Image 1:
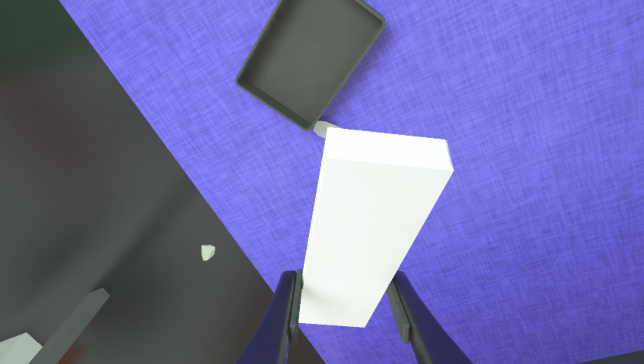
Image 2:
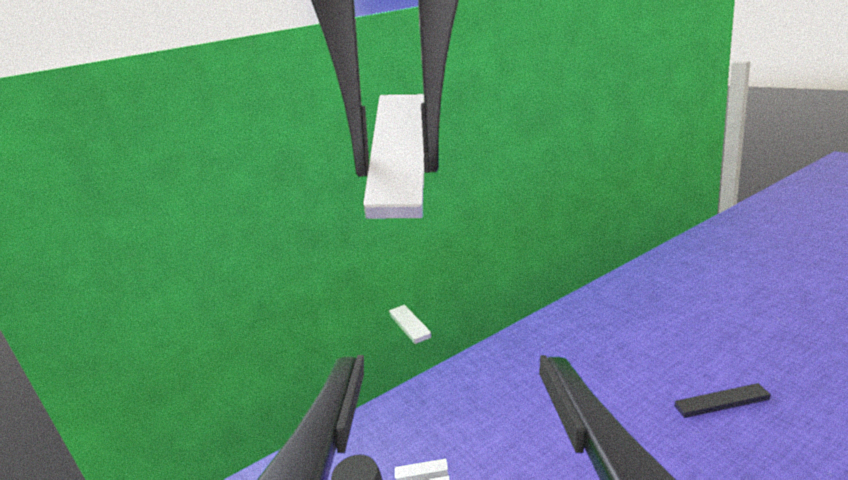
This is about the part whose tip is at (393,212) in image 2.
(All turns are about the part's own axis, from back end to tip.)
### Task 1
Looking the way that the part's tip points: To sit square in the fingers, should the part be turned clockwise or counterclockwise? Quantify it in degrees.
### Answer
Counterclockwise, 1.7 degrees
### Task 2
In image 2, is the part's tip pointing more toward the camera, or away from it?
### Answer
Toward
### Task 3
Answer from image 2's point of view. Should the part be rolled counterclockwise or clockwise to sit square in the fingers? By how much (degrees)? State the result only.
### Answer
Clockwise, 1.7 degrees
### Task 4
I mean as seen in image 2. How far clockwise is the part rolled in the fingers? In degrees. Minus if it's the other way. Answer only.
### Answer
-1.7
